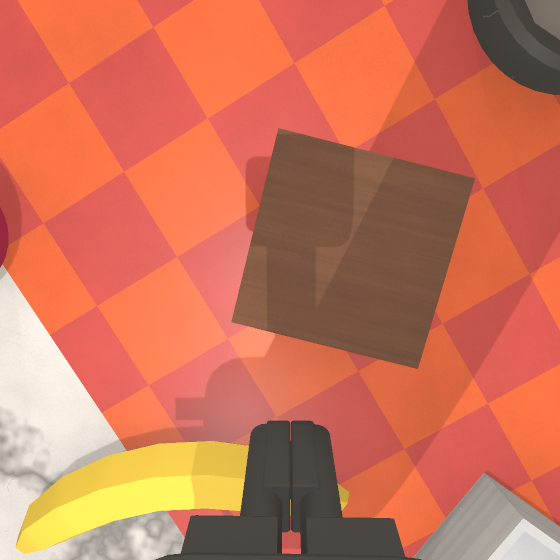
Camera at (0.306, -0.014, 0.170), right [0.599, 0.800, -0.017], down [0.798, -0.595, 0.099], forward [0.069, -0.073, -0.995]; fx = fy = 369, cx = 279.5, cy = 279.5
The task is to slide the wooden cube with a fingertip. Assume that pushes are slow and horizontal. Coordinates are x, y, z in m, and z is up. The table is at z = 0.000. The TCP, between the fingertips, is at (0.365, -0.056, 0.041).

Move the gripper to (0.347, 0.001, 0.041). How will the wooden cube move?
It slides, and turns counterclockwise by about 25° (seen from above).

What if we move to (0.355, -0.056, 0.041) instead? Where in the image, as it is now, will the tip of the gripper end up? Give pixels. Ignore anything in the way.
(274, 420)

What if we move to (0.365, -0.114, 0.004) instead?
(193, 466)

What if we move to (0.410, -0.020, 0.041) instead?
(442, 479)

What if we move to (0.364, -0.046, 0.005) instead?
(306, 385)

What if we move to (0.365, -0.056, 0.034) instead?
(289, 431)

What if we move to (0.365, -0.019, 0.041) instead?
(372, 383)
